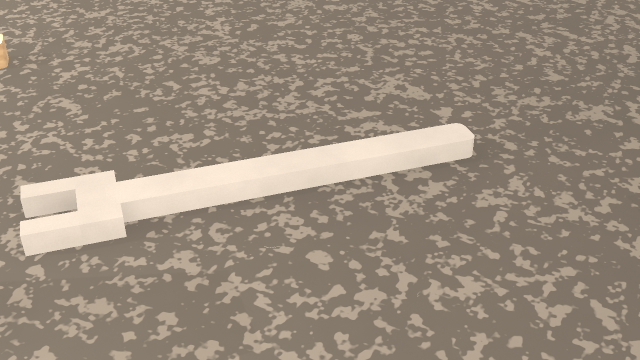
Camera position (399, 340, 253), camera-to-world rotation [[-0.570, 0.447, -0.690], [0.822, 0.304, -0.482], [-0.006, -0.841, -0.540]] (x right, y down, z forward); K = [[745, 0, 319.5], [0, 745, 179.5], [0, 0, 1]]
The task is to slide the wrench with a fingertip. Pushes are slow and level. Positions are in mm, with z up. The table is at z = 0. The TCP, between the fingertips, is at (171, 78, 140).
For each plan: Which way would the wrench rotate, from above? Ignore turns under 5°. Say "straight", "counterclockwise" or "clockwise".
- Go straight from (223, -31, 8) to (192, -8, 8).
straight
